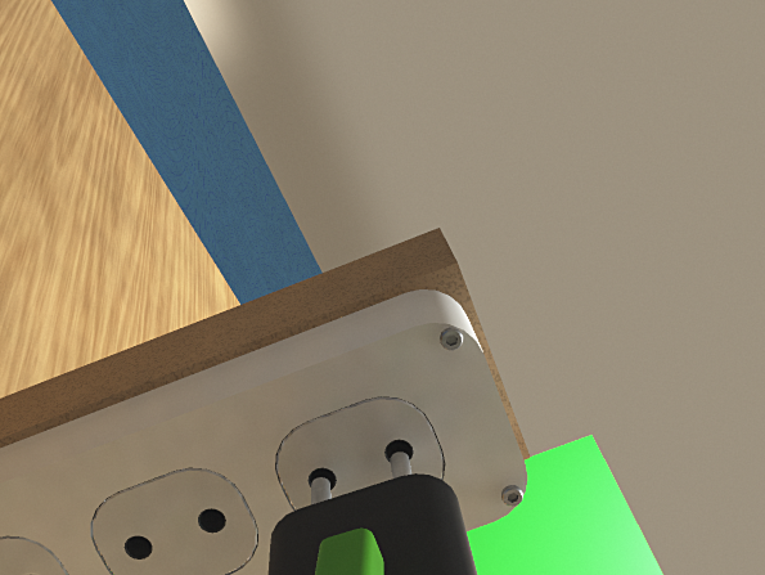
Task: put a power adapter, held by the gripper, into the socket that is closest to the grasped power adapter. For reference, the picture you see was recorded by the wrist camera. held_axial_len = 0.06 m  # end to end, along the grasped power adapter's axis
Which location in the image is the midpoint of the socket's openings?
(360, 466)

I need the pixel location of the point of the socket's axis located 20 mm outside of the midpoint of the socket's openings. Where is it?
(362, 516)

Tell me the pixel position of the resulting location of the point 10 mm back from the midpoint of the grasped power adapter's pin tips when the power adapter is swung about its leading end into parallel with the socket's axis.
(360, 495)

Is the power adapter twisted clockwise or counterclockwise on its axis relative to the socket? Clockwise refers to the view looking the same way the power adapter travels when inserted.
Clockwise

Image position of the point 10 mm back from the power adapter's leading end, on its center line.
(362, 499)

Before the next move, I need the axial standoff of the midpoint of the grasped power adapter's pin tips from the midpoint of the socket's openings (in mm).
1.6

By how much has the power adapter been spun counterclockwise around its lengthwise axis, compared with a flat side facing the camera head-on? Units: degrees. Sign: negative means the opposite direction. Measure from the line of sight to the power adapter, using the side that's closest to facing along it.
15

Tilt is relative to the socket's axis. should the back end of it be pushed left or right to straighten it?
left

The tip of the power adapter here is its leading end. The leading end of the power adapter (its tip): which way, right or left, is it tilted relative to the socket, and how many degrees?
Left, 2°

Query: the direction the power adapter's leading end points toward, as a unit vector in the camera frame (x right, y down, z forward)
[-0.07, -0.39, 0.92]

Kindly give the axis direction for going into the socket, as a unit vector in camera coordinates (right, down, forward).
[-0.03, -0.29, 0.96]

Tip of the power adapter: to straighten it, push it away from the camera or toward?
Away

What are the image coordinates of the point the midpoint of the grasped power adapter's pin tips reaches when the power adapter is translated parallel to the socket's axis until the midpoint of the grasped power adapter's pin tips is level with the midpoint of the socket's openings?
(359, 467)

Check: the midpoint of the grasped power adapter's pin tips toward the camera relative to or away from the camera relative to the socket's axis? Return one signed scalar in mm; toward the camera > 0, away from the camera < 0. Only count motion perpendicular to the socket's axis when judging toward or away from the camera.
-0.3

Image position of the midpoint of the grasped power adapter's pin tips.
(359, 471)
